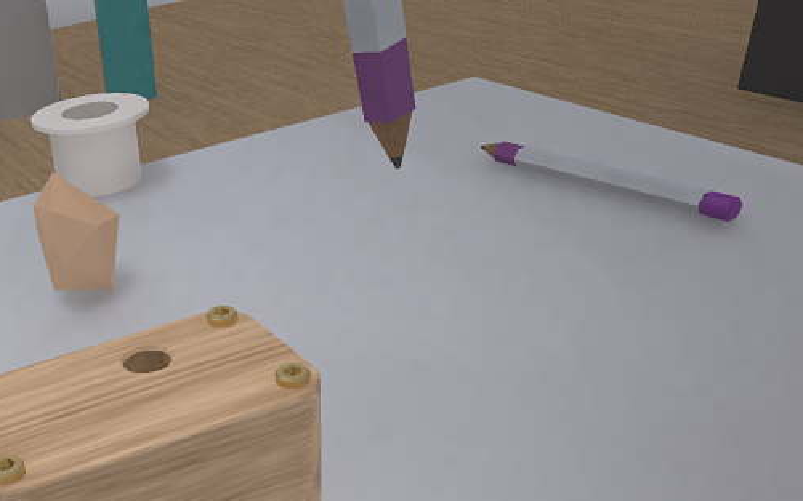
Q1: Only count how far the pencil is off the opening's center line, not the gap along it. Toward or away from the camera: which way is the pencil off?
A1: Toward the camera

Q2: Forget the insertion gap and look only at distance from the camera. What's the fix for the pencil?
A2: Move it away from the camera.

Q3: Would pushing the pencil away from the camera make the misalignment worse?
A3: No

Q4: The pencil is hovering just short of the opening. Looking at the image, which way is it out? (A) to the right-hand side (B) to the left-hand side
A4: A

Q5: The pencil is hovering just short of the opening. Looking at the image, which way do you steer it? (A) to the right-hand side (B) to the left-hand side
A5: B

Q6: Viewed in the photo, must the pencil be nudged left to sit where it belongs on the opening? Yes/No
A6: Yes

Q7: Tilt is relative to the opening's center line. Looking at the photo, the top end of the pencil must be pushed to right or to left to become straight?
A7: right

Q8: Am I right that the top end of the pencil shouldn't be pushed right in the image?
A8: No

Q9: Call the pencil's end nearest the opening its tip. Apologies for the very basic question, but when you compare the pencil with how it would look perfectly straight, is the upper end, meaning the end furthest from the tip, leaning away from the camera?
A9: No

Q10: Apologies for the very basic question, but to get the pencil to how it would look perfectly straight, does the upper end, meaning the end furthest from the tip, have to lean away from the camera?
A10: Yes
